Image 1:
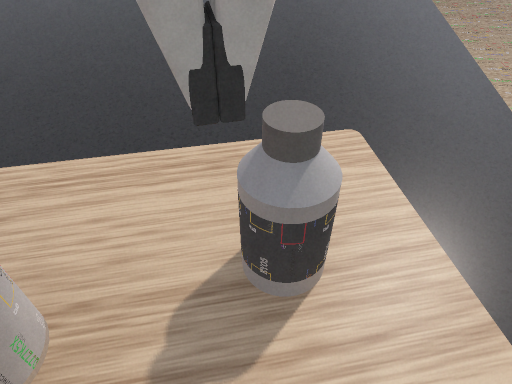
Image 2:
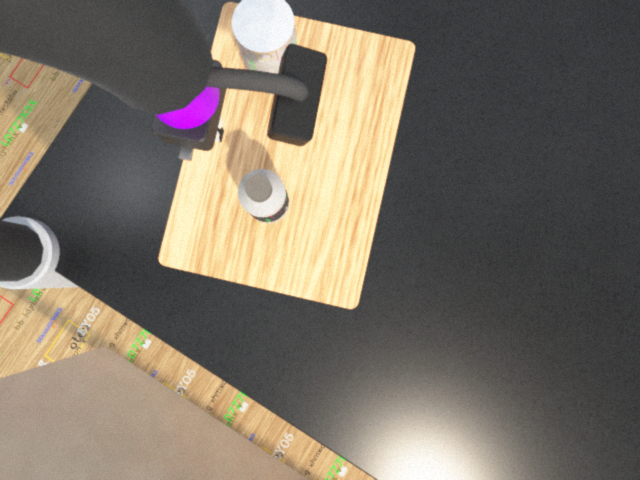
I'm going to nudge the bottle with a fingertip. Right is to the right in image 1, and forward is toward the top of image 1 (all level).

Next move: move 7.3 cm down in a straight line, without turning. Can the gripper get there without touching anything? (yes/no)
yes
